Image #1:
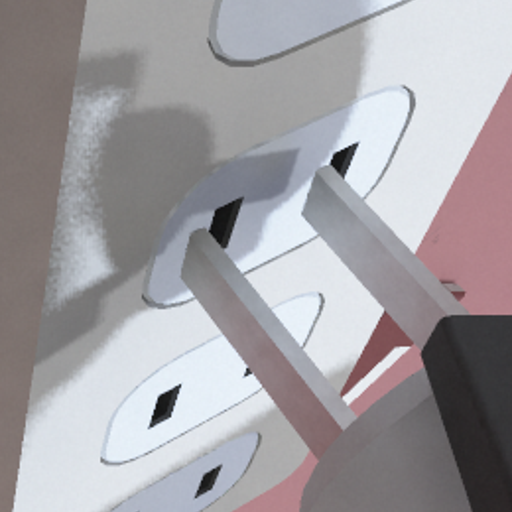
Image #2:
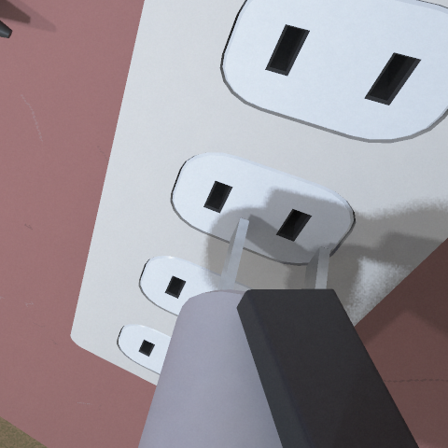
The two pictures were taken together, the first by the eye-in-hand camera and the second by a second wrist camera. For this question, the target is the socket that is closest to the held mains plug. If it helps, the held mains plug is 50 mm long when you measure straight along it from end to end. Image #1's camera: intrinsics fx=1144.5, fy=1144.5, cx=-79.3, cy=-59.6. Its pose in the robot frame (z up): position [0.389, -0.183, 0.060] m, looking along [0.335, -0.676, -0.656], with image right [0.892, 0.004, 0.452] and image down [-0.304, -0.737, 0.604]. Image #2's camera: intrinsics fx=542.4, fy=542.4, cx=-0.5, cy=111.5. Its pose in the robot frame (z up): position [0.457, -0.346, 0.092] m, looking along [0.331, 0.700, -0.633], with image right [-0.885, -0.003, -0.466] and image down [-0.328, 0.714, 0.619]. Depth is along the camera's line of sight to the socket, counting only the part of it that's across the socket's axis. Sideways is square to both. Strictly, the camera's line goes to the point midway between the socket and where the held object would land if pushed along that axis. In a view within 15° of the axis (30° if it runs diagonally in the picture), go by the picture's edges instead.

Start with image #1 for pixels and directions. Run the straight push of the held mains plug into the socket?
Not yet. Turn the held mains plug 2.1° clockwise, as seen from its back end. Shift the held mains plug 0.0027 m right and 0.0057 m away from the camera. Then slide it straight in.

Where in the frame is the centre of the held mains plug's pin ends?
[252, 217]

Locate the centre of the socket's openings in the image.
[280, 200]

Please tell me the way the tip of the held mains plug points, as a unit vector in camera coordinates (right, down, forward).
[-0.45, -0.60, 0.66]

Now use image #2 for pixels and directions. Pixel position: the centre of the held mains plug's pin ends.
[278, 242]

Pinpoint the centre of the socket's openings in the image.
[254, 211]

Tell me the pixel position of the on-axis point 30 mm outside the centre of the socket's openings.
[218, 368]

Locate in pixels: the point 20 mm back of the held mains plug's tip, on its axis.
[259, 344]

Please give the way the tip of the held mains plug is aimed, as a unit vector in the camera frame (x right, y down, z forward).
[0.47, -0.62, 0.63]

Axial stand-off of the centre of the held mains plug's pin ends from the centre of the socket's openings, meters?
0.0018 m

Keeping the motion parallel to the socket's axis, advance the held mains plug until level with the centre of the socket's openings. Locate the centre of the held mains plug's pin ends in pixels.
[279, 234]

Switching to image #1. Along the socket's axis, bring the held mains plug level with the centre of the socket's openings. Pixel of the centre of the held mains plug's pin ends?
[238, 201]

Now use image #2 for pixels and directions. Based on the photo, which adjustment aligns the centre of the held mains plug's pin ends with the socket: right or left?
left
